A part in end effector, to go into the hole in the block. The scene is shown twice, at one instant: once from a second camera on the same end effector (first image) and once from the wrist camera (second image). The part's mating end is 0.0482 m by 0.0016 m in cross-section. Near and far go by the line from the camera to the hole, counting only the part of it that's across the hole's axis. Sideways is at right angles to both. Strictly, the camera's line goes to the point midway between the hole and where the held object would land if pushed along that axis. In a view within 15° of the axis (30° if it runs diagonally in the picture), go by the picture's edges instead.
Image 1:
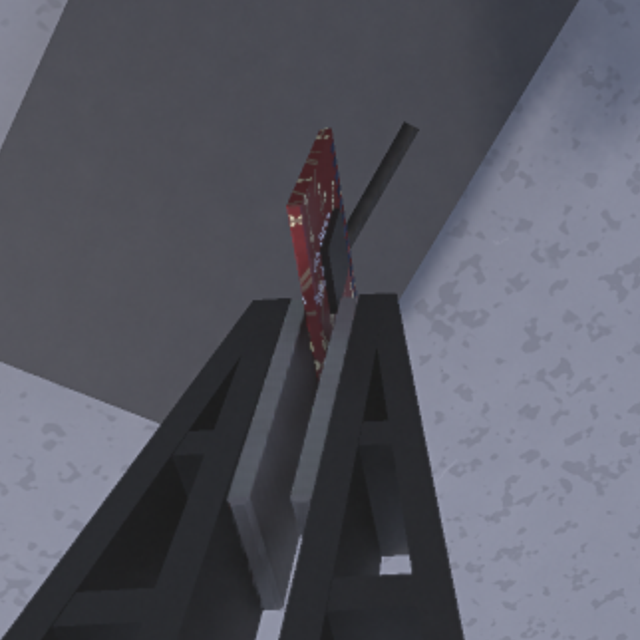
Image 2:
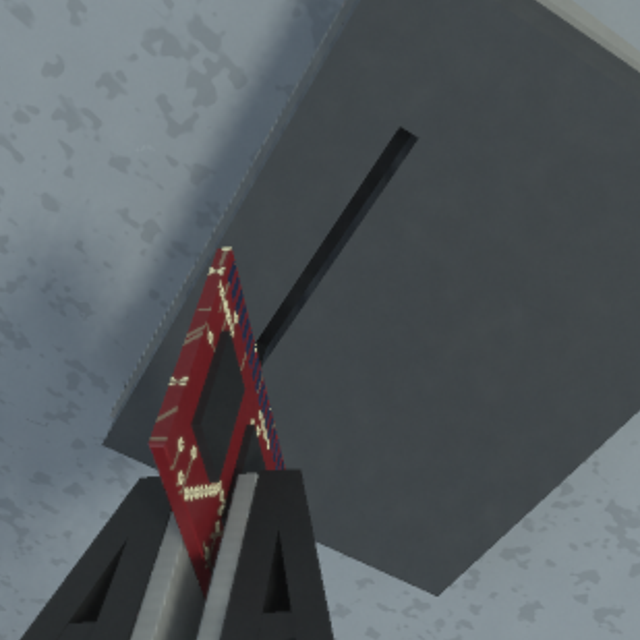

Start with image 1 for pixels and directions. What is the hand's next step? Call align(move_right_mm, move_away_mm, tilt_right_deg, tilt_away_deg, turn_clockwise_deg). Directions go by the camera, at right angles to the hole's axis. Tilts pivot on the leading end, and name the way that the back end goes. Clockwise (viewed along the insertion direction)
align(-2.0, 4.3, 3, -1, 35)
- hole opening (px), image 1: [341, 248]
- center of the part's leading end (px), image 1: [350, 288]
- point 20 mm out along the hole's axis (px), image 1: [335, 296]
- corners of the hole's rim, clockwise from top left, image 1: [404, 121], [419, 129], [283, 365], [269, 358]
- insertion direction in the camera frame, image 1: [-0.17, -0.39, 0.91]
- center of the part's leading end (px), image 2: [264, 405]
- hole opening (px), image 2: [321, 261]
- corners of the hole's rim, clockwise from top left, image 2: [399, 126], [419, 138], [258, 371], [241, 363]
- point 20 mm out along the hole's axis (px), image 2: [292, 353]
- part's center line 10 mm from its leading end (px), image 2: [249, 462]
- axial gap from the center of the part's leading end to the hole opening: 25.8 mm
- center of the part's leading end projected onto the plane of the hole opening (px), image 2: [305, 282]
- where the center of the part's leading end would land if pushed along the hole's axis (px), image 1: [356, 225]
